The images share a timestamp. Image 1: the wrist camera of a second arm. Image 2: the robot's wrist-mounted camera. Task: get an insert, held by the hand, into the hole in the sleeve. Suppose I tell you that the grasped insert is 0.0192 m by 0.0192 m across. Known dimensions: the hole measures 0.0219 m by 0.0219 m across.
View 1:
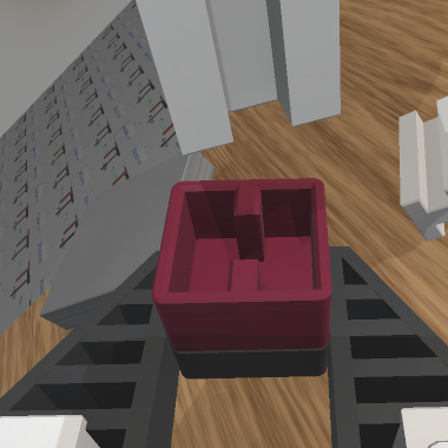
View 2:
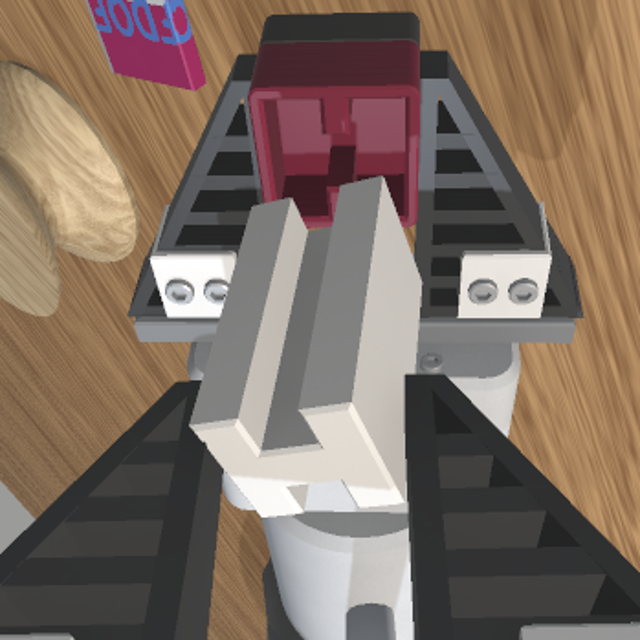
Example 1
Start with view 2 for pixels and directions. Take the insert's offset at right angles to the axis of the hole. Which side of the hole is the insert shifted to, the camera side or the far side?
The camera side, 2.7 mm.
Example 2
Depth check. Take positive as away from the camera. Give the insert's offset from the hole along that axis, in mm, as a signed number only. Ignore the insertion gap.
-2.7
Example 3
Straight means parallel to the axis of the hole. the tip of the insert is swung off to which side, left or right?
right
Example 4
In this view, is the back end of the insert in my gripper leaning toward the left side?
Yes
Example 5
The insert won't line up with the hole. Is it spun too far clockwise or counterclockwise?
It's spun 17° too far counterclockwise.
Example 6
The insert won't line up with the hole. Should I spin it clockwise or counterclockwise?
Spin it 17° clockwise.
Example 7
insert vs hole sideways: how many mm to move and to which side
1.5 mm, left
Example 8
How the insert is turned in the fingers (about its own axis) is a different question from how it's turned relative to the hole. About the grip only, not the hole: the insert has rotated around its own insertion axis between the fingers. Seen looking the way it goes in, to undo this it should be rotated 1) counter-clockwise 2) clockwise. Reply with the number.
2
